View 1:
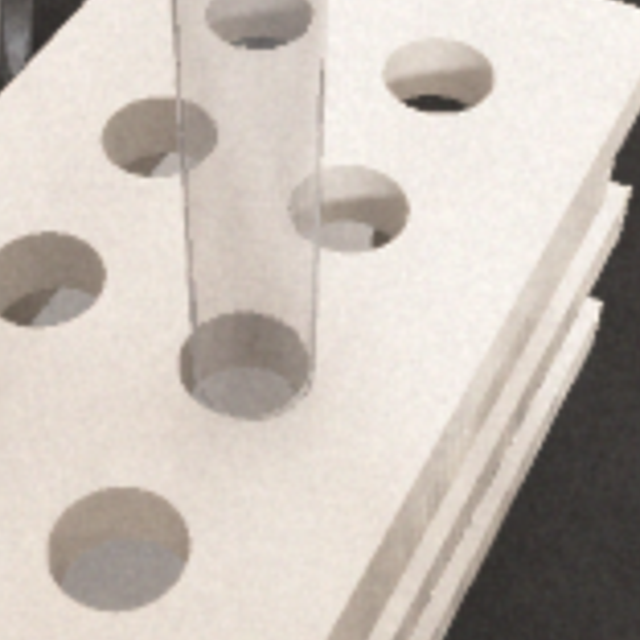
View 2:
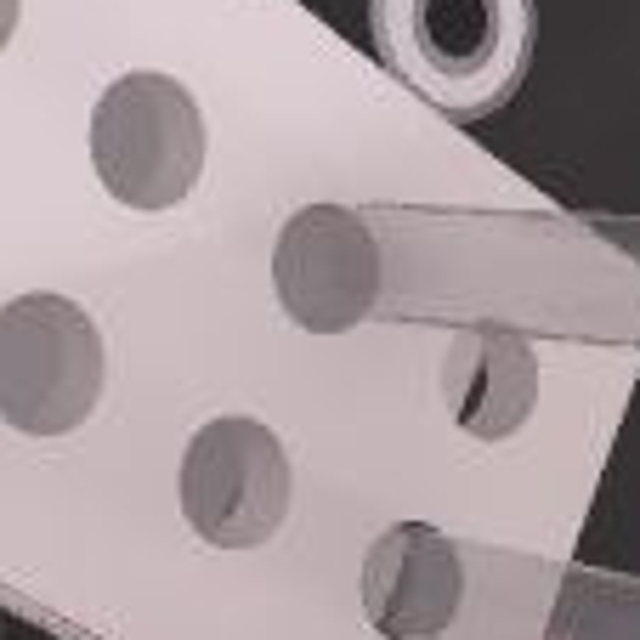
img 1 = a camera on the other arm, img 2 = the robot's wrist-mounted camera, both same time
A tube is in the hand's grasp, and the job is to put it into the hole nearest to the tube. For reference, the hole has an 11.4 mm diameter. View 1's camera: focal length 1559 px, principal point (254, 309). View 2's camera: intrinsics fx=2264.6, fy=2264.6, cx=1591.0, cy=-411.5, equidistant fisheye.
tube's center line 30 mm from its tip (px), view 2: (589, 278)
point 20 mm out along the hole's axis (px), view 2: (460, 284)
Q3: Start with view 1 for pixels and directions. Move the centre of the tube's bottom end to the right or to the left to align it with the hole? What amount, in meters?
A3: left, 0.0009 m
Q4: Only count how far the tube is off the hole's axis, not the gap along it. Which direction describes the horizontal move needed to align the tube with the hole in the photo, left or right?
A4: Left
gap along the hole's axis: 0.0025 m
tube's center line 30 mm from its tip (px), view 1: (250, 113)
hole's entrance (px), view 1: (243, 363)
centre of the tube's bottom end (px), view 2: (372, 260)
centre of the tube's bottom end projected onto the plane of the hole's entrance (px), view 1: (254, 393)
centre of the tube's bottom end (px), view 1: (254, 375)
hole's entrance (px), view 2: (326, 268)
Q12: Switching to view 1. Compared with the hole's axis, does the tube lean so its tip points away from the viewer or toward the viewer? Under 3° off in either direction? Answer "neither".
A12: neither
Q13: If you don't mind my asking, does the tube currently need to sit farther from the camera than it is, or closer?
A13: farther
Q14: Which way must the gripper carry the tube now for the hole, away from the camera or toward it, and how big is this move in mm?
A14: Away from the camera, 3.2 mm.
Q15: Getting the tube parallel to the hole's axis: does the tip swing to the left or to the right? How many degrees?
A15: 0°
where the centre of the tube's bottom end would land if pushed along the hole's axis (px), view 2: (356, 258)
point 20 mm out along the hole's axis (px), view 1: (238, 202)
